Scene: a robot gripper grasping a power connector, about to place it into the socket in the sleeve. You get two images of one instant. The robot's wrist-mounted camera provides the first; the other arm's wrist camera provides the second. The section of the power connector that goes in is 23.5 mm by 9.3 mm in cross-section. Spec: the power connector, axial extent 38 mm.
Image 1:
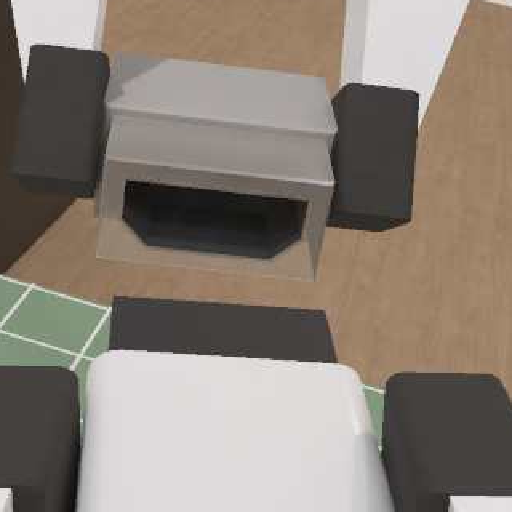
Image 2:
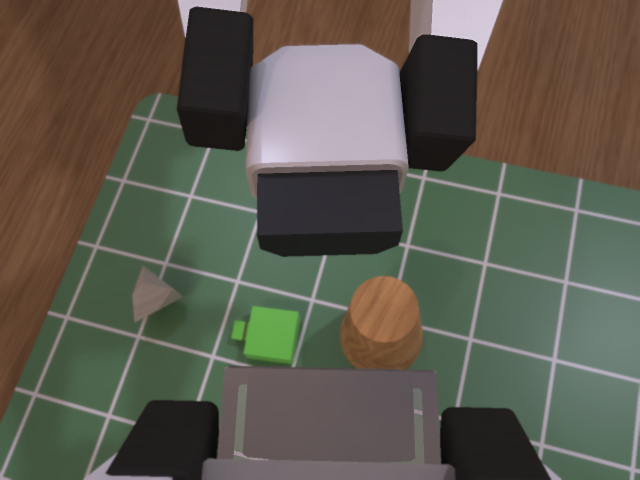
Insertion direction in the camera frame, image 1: [-0.01, -0.43, 0.90]
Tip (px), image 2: [329, 245]

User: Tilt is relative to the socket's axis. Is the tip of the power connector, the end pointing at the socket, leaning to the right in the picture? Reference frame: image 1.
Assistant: No

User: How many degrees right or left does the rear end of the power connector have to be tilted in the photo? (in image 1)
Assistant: 3.1° left.

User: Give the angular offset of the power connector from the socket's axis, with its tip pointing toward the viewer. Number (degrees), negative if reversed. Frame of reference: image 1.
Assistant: 0.7

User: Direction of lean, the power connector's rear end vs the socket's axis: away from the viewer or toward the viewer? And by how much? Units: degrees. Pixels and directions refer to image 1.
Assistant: Away, 0.7°
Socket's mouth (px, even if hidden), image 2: [330, 377]

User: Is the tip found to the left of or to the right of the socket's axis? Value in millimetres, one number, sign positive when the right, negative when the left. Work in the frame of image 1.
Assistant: 0
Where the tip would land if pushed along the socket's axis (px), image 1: [215, 231]
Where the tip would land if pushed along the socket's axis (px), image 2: [326, 379]
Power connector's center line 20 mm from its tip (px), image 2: [325, 142]
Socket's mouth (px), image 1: [212, 221]

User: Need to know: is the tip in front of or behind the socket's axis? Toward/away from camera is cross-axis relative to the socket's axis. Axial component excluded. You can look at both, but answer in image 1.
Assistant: Behind

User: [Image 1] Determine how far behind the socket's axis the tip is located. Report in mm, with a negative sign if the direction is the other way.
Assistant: 1
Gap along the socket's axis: 22 mm
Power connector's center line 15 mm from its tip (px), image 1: [223, 430]
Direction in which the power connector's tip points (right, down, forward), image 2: [0.03, 0.92, -0.40]
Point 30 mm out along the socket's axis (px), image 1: [212, 369]
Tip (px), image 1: [214, 335]
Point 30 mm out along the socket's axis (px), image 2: [333, 200]
